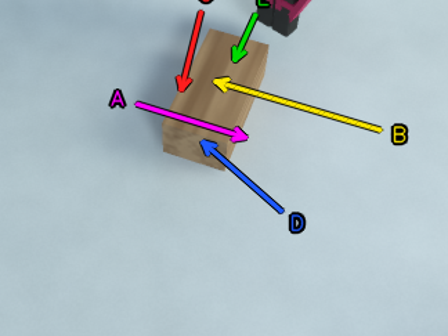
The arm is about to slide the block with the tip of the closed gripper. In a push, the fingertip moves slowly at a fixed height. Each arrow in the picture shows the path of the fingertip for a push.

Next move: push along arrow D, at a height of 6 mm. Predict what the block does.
It slides, and turns clockwise by about 35° (seen from above).
